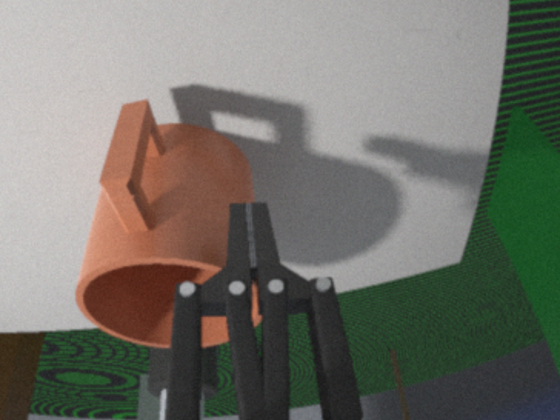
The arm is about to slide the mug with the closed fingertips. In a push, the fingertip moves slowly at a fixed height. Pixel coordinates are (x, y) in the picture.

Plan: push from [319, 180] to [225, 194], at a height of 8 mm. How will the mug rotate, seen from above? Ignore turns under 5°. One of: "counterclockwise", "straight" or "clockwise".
clockwise
